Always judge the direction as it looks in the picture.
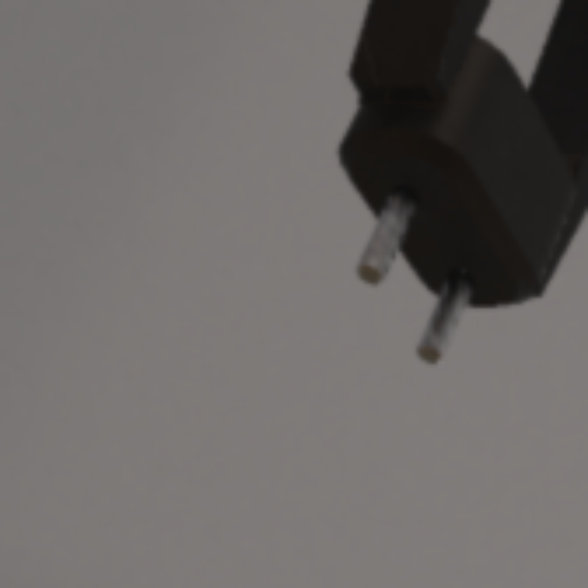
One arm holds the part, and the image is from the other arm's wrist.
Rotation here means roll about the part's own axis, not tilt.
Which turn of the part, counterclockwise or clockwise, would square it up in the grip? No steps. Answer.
clockwise

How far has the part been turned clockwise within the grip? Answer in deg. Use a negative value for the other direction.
-6
